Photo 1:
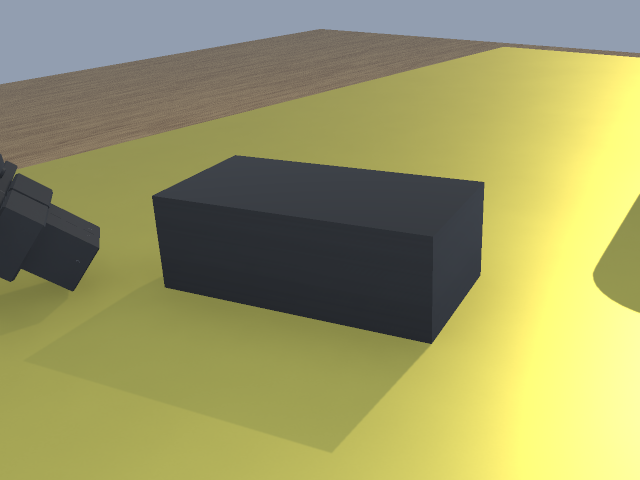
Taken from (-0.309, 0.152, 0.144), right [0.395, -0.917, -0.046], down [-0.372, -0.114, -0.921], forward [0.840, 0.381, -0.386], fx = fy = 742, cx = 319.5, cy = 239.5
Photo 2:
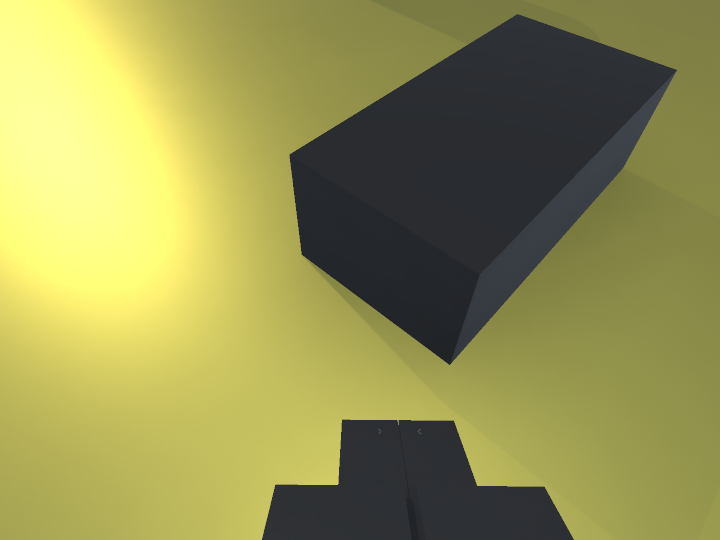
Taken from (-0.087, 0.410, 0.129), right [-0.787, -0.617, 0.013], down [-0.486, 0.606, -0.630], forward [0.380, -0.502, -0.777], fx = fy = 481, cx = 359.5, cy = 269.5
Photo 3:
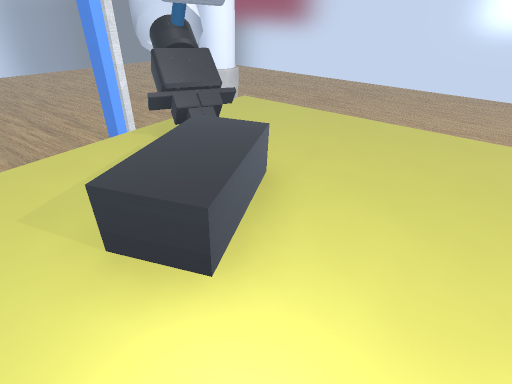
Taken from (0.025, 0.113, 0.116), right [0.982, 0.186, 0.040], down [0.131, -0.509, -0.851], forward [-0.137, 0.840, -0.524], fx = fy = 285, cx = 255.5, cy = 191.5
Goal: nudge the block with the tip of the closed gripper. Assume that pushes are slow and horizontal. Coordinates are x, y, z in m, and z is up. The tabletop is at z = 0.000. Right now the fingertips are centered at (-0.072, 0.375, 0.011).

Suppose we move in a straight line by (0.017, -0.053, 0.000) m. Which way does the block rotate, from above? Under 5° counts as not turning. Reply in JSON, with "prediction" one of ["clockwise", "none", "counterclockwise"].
{"prediction": "none"}
